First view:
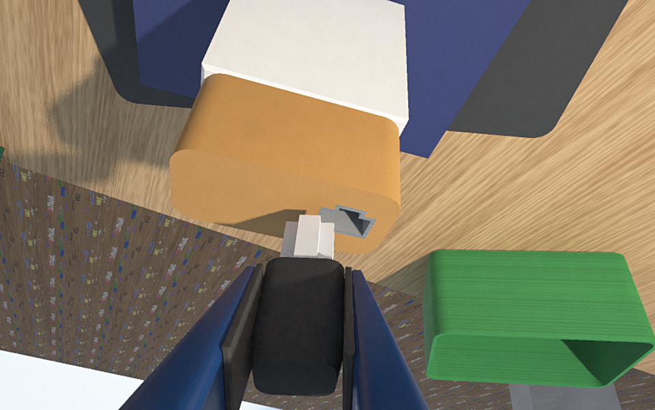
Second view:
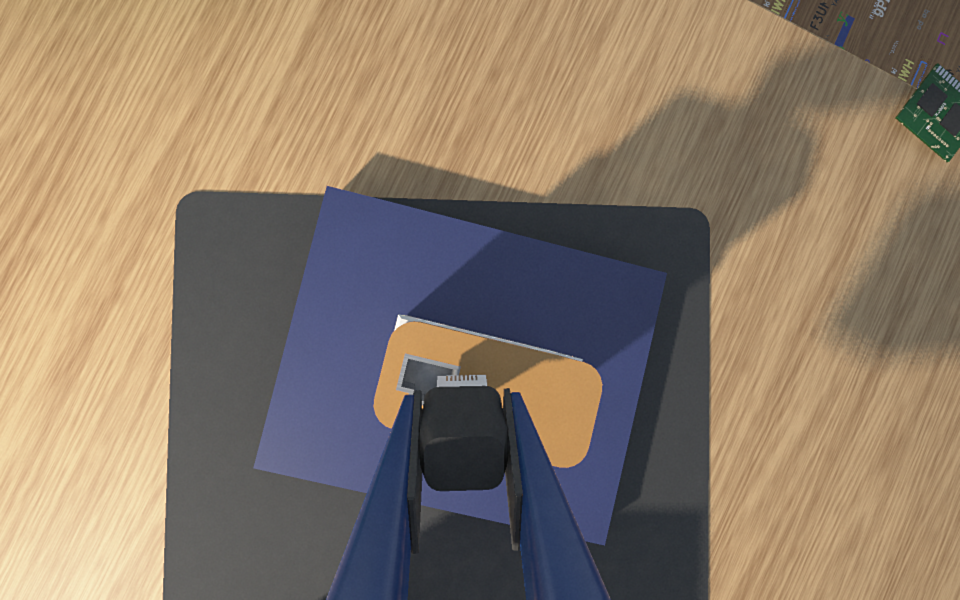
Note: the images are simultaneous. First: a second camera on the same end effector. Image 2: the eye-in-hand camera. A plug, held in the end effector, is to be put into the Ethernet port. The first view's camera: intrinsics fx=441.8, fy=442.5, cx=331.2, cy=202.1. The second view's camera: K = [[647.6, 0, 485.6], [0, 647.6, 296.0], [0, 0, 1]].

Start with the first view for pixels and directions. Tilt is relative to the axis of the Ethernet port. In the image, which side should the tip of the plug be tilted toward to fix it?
Right
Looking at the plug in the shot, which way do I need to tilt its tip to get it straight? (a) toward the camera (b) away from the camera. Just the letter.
a
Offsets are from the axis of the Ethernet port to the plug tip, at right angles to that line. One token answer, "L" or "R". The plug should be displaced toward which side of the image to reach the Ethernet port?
R
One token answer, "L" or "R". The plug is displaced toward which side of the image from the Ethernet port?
L
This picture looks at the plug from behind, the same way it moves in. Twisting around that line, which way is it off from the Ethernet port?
Counterclockwise.
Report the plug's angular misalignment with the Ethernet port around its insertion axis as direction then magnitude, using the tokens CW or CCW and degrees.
CCW 15
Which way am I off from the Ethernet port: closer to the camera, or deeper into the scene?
Closer to the camera.
